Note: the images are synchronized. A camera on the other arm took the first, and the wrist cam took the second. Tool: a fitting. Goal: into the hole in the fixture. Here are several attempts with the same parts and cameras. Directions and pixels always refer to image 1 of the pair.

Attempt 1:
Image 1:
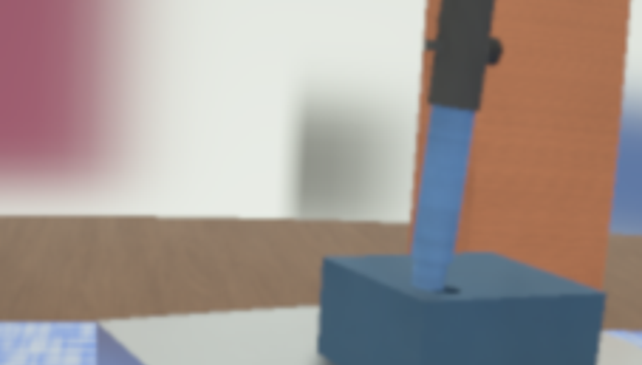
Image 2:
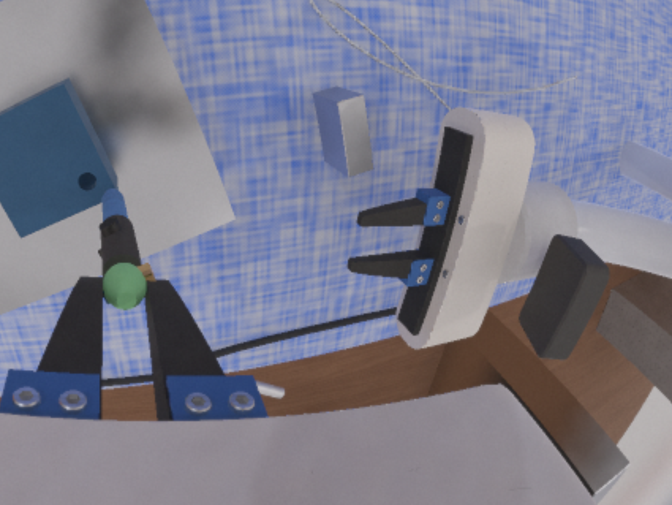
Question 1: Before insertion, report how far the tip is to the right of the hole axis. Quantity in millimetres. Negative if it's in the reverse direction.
-4
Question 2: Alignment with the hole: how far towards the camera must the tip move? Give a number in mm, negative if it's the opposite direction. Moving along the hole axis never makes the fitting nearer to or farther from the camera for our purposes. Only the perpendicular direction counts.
-12
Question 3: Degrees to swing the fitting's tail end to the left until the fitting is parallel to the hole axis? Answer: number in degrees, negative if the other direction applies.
4
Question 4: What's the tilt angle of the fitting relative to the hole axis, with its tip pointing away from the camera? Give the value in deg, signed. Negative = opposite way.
1
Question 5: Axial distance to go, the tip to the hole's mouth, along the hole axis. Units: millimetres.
3 mm

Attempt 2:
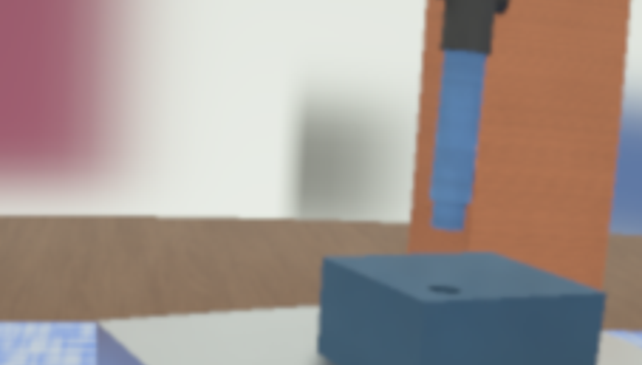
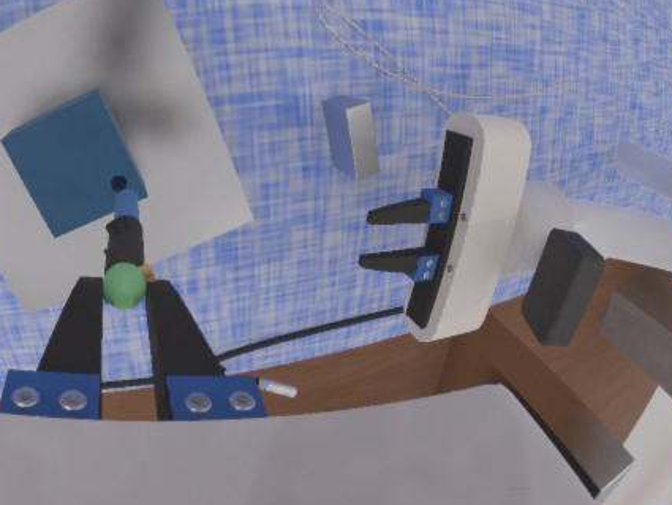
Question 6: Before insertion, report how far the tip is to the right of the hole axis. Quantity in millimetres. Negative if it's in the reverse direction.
-1
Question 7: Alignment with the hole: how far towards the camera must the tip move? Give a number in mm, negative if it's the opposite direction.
-3
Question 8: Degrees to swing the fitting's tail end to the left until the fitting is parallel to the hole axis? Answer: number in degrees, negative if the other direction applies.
1
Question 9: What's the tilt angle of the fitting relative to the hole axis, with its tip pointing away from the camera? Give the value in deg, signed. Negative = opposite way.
-3
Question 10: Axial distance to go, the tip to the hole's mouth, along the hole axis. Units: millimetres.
15 mm

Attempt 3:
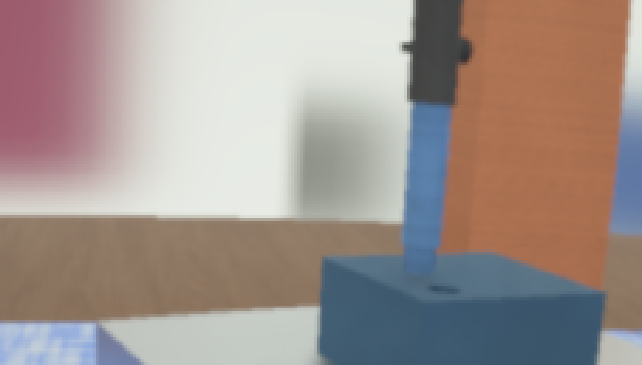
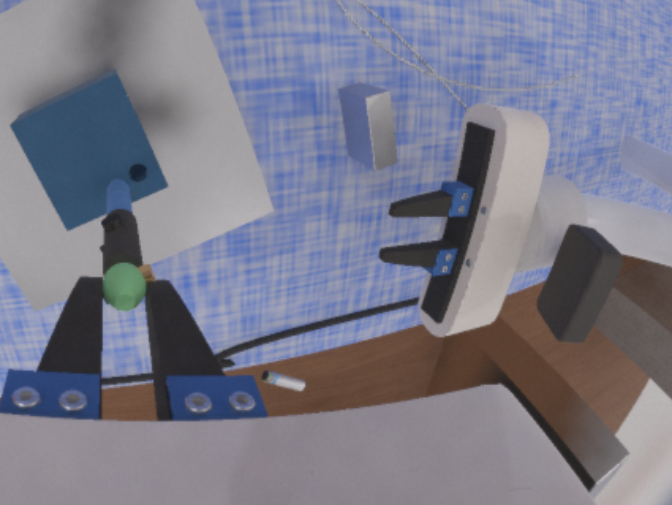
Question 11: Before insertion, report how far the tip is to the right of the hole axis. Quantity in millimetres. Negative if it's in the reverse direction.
-6
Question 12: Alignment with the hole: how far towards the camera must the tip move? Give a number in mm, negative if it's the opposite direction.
8
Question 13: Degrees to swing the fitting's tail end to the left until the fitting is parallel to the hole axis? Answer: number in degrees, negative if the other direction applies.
0
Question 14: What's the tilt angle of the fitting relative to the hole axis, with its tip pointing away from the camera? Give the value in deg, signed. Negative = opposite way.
-1
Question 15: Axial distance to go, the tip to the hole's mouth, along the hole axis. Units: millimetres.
2 mm
